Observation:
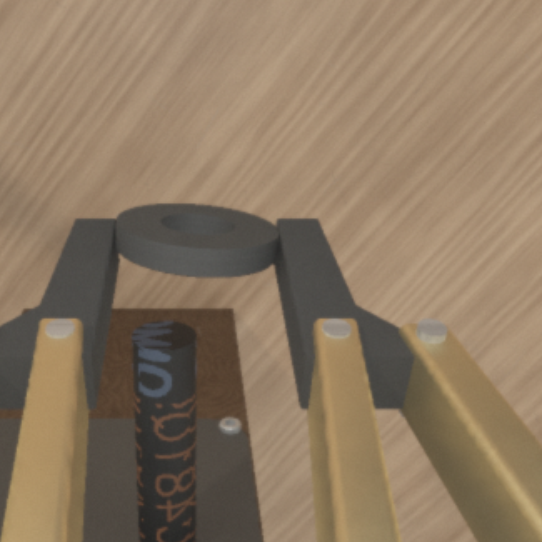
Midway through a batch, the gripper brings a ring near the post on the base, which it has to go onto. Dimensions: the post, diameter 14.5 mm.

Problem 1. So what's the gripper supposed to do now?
Tilt the ring's tail end 5° left and 2° closer to the camera, pivoting on its leading end. Shift the ring 6.9 mm left and 2.6 mm farther from the camera. Then slide it straight on.
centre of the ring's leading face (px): [195, 250]
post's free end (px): [164, 335]
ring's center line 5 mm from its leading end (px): [197, 227]
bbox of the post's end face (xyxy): [131, 321, 196, 350]
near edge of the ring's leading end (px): [198, 277]
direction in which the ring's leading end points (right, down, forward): [-0.08, 0.94, 0.33]
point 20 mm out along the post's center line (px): [162, 251]
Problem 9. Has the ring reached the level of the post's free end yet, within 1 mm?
no
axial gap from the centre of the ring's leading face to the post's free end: 21.1 mm
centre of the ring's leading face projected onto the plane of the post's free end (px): [195, 340]
